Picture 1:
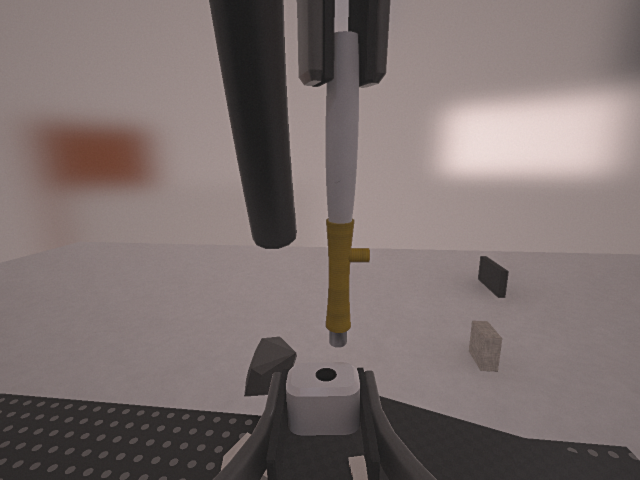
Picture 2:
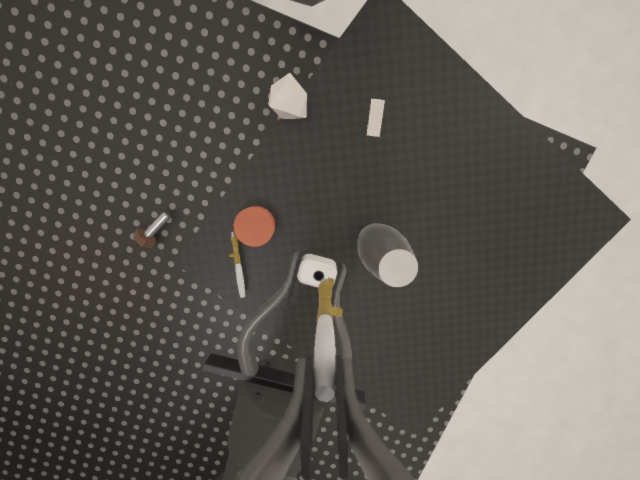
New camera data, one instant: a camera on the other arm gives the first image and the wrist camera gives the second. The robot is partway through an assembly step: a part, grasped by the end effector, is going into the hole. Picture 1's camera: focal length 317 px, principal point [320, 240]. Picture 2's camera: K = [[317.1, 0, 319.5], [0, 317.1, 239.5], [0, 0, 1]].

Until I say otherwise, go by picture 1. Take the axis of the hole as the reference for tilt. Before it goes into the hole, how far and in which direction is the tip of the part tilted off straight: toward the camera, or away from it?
6° away from the camera
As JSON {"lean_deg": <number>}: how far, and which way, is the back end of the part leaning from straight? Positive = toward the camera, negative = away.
{"lean_deg": 6}
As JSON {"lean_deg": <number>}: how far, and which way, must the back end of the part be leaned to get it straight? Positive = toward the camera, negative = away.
{"lean_deg": -6}
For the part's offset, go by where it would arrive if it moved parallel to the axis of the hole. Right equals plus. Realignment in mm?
-4.1 mm
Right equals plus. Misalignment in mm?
4.1 mm
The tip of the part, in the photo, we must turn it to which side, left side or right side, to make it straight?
right
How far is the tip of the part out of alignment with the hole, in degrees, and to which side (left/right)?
2 degrees, left
